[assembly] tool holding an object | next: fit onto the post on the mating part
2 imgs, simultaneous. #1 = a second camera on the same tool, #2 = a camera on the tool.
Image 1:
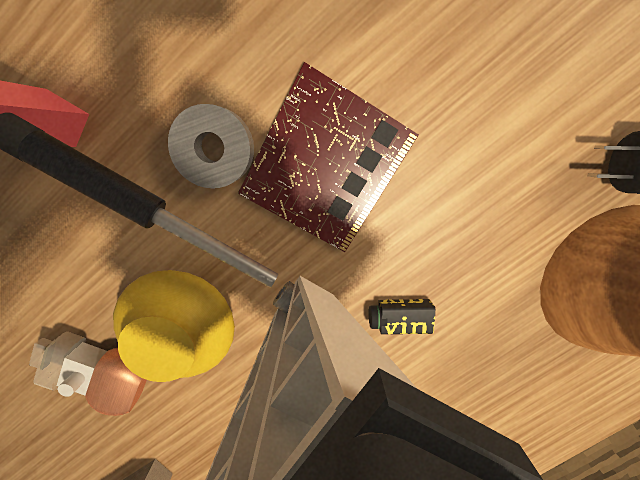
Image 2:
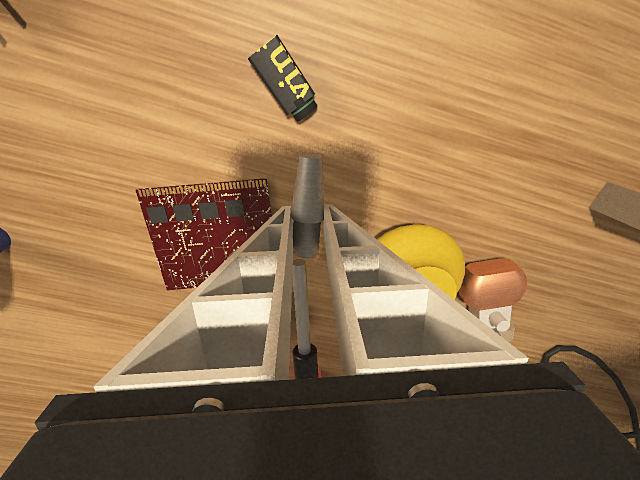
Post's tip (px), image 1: x=274, y=280
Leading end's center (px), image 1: x=281, y=292
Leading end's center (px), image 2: x=305, y=251
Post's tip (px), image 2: x=298, y=262
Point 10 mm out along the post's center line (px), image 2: x=297, y=242
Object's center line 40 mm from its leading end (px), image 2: x=310, y=164
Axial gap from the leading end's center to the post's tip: 5 mm
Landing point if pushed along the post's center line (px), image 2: x=305, y=261
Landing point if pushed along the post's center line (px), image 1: x=270, y=286

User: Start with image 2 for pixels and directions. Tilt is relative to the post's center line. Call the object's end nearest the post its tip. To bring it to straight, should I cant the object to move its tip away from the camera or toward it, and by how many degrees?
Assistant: Tip toward the camera, 2°

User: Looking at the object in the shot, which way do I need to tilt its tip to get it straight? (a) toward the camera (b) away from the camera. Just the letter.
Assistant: a

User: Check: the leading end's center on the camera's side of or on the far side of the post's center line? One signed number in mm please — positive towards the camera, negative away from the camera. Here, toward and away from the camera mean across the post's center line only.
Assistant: 0

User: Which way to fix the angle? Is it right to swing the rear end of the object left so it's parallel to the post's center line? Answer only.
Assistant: Yes

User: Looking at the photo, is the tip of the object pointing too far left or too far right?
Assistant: It's pointing too far left.

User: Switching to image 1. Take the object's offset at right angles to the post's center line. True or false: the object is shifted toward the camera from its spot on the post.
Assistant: False
